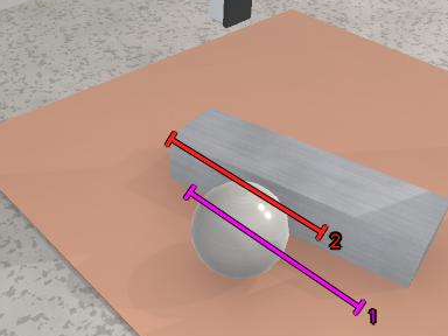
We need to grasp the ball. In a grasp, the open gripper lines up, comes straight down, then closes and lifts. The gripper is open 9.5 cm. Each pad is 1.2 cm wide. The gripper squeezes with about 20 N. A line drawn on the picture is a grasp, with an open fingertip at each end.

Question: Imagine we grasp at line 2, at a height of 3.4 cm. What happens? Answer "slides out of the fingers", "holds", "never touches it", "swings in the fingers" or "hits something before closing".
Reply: slides out of the fingers
